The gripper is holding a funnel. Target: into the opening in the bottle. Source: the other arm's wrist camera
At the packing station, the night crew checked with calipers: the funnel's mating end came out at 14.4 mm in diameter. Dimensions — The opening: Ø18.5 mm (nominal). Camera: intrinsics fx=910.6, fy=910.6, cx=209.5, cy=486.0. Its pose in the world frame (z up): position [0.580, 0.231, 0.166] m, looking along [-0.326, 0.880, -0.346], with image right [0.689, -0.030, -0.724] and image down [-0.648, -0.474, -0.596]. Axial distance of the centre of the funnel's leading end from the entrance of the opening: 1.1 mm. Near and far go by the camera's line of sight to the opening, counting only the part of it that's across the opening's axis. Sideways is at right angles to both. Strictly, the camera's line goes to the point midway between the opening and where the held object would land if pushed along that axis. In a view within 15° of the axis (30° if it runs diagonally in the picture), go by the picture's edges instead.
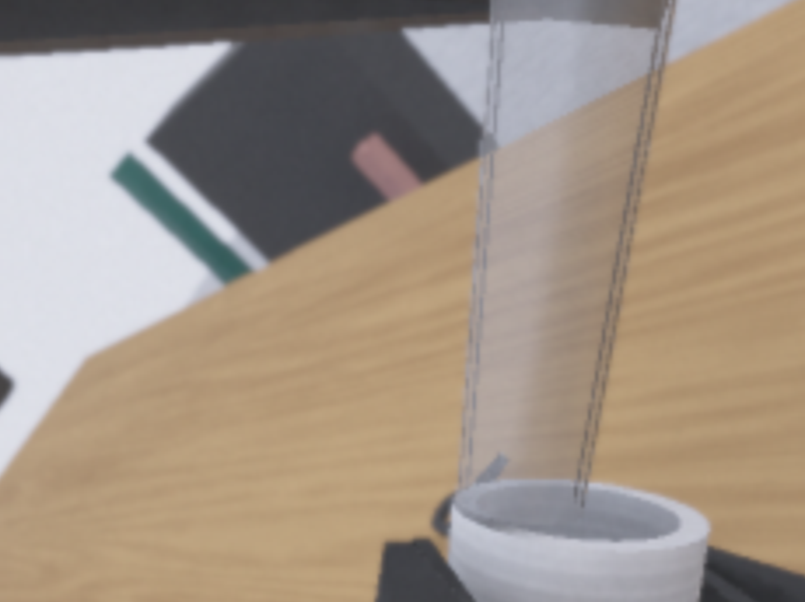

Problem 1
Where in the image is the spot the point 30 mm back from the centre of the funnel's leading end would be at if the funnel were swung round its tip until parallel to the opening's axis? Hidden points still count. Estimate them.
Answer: (550, 170)
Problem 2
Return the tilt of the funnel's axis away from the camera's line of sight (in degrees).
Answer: 72°
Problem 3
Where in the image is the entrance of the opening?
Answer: (575, 510)
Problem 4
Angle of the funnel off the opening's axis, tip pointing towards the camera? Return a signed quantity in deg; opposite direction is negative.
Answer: -2
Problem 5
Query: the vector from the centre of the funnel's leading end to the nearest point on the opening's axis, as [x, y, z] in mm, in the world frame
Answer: [3.9, 1.1, -4.5]
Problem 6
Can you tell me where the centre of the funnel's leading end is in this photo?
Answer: (518, 503)
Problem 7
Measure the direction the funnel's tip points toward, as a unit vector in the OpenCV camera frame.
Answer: [-0.01, 0.95, 0.31]
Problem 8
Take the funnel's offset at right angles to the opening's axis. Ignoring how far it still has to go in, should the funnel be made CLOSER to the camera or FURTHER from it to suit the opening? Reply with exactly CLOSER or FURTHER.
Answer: FURTHER
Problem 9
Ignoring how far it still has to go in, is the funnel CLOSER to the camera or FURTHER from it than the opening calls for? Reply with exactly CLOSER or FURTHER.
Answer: CLOSER
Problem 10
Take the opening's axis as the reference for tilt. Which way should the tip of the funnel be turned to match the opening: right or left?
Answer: Right
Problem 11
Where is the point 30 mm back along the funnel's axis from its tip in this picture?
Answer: (560, 170)
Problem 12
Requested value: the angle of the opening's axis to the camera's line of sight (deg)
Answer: 74°
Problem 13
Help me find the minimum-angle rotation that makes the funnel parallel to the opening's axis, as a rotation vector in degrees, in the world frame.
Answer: [-2, -1, 2]
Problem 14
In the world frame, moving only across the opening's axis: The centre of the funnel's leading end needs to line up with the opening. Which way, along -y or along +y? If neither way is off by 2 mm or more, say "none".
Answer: none
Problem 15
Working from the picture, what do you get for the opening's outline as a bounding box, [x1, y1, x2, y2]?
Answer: [476, 484, 681, 541]
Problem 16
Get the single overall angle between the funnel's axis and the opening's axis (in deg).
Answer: 3°
